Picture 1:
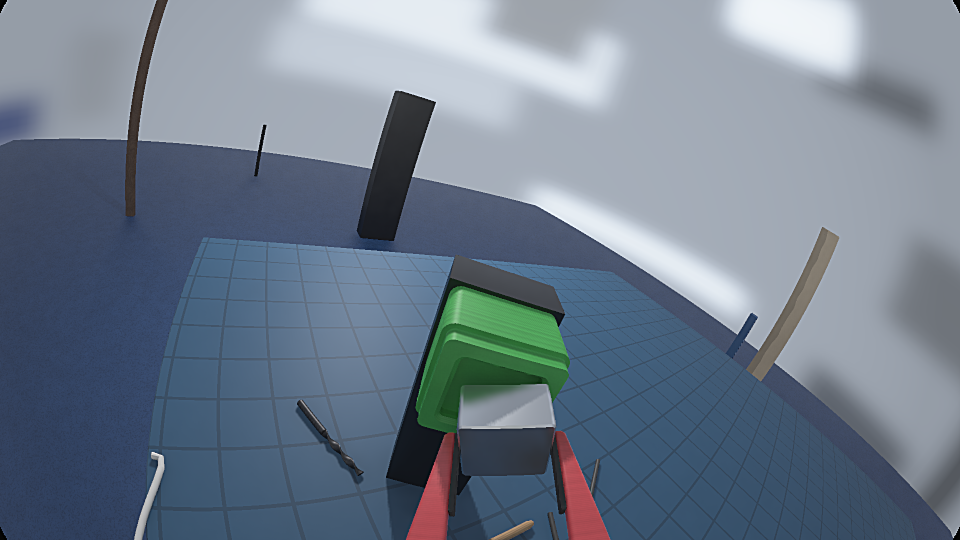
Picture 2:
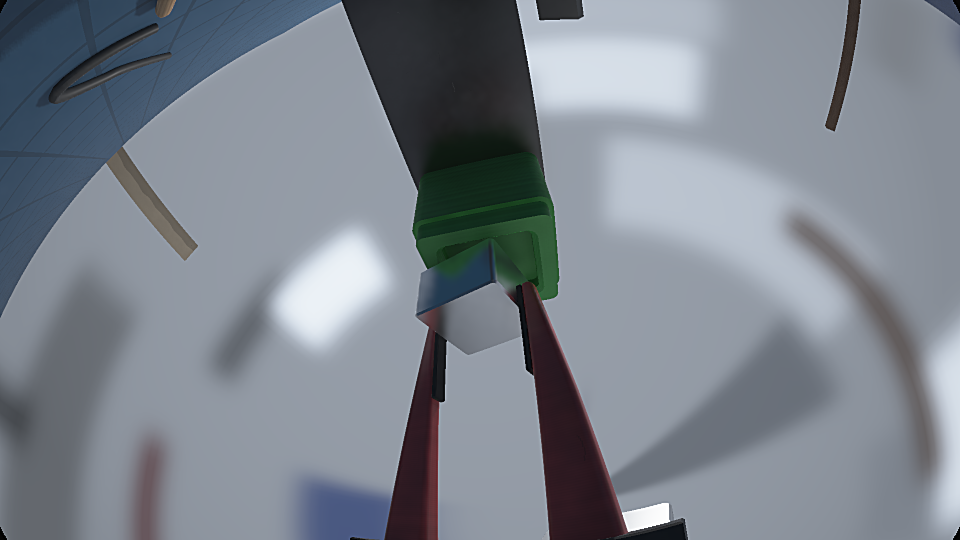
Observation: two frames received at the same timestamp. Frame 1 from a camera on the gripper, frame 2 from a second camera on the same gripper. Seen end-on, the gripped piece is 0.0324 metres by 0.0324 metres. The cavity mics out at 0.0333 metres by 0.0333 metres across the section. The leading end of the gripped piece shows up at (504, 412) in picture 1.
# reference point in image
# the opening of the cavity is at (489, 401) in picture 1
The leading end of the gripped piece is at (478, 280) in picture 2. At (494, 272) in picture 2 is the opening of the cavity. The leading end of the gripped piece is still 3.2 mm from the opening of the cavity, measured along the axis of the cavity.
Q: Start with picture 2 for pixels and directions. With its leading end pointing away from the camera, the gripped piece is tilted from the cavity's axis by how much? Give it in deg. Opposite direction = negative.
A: 3
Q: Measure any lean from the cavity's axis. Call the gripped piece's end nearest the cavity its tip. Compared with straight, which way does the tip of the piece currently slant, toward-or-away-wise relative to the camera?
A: Away from the camera
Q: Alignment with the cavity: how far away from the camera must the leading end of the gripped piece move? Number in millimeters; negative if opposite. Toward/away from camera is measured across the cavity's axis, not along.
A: 0
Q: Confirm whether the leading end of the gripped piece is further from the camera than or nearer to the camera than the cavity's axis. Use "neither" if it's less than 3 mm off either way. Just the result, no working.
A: neither
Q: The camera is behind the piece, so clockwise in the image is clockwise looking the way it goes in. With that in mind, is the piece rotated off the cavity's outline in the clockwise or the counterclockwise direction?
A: It's rotated off in the counterclockwise direction.
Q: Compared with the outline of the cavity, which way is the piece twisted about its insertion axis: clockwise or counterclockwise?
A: It's twisted counterclockwise.
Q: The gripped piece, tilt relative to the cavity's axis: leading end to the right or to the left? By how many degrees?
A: right, 1°
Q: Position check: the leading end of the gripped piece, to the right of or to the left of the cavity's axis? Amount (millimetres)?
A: left, 6 mm
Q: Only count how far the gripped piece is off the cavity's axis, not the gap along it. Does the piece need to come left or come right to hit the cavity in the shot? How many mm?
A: Right, 6 mm
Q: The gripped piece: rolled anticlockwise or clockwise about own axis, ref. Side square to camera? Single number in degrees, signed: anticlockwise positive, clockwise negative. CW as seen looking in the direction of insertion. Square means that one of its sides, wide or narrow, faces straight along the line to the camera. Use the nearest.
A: 32
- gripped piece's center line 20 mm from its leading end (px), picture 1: (505, 453)
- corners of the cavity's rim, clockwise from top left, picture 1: (461, 359), (545, 382), (512, 435), (437, 418)
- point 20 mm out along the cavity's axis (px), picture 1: (489, 440)
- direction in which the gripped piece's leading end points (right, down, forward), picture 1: [0.03, -0.43, 0.90]
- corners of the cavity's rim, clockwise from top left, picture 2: (440, 251), (531, 233), (540, 290), (463, 303)
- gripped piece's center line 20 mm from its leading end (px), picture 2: (479, 323)
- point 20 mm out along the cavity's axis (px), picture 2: (498, 315)
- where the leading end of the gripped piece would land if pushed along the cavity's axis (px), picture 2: (477, 274)
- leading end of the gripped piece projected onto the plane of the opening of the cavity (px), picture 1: (503, 406)
